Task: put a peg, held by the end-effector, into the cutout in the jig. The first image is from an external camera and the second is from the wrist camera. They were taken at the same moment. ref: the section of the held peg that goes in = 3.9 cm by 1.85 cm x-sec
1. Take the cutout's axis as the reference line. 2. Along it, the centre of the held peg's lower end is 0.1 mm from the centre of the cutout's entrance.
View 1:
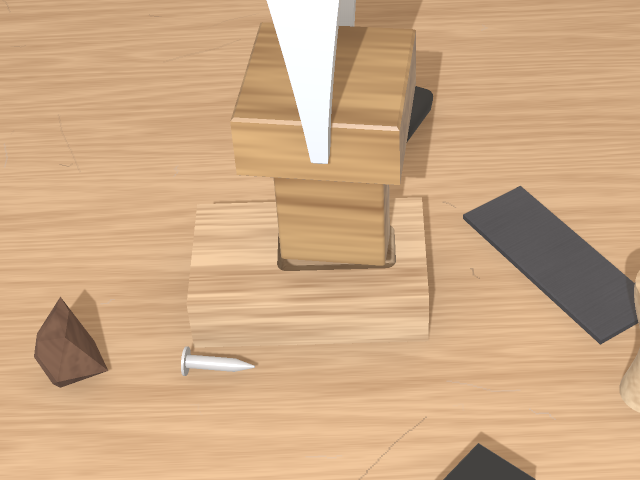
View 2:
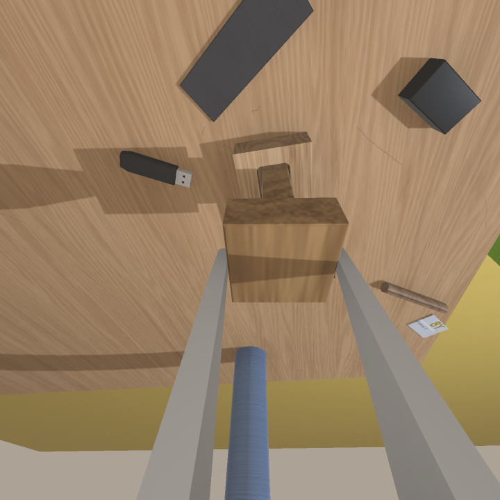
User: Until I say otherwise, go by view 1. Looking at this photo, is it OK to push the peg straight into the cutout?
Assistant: Not yet. Twist the peg 8.0° counterclockwise, as seen from its rear end. Then slide it straight in.
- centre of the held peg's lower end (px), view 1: (335, 244)
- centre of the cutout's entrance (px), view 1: (336, 247)
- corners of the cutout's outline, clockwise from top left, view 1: (278, 227), (394, 223), (396, 267), (276, 271)
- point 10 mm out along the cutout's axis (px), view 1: (335, 227)
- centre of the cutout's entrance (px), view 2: (275, 193)
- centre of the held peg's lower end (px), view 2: (274, 193)
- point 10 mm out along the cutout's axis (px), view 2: (276, 199)
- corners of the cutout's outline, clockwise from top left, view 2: (256, 167), (289, 162), (293, 215), (264, 219)
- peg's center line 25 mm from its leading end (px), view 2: (275, 211)
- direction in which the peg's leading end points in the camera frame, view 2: [0.02, -0.65, 0.76]
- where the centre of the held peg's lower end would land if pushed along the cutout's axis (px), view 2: (274, 193)
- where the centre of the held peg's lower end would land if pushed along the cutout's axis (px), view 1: (335, 245)
